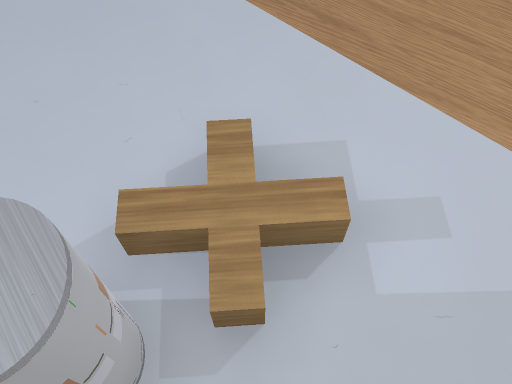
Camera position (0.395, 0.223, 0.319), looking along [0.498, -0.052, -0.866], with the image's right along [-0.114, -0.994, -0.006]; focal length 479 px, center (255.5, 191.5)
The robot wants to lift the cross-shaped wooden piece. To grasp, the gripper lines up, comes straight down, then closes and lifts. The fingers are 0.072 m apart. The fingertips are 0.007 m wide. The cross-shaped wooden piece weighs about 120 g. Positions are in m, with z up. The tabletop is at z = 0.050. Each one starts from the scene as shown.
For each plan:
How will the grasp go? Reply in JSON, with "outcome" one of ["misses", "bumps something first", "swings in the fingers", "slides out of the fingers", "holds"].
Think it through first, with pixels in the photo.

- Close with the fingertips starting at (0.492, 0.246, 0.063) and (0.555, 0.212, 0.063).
Open fingertips: (199, 274) and (247, 174)
Their height above the table: 0.013 m
Way in: a finger hits the cross-shaped wooden piece at (245, 152).
Answer: {"outcome": "bumps something first"}

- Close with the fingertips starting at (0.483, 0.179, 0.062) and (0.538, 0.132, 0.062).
Open fingertips: (318, 277) and (377, 185)
Their height above the table: 0.012 m
Way in: clear.
The fingers overlap it by 0.019 m from their tips.
They meet a corner or a slope.
That's too steep for friction to hold.
Answer: {"outcome": "slides out of the fingers"}
